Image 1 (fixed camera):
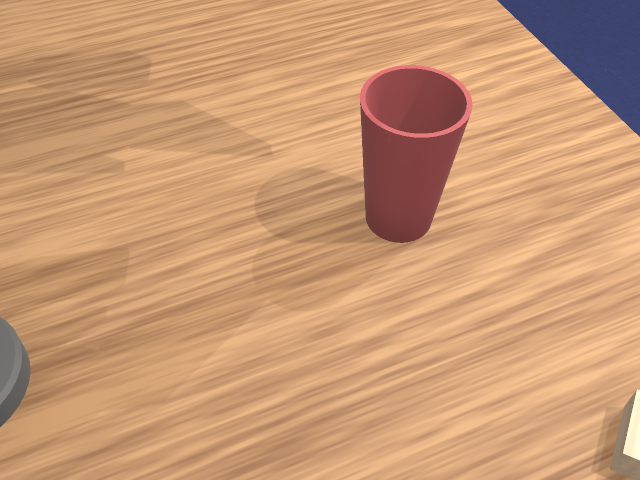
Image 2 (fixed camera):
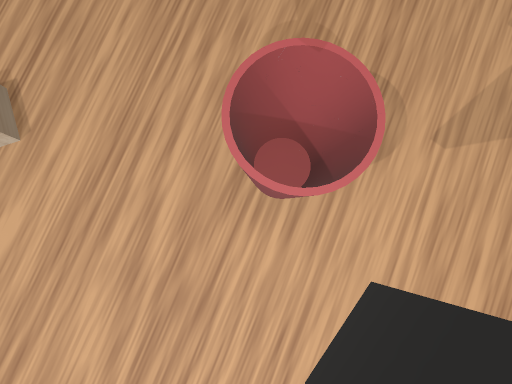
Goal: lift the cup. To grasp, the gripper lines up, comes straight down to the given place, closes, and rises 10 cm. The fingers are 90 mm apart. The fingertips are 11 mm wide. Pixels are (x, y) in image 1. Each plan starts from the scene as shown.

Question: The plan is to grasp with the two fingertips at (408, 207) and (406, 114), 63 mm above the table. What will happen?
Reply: It's held firmly, and lifts cleanly.

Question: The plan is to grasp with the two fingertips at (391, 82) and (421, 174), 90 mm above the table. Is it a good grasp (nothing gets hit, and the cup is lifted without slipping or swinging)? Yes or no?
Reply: Yes

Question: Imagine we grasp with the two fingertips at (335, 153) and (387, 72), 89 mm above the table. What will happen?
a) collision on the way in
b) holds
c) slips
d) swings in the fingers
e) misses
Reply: c
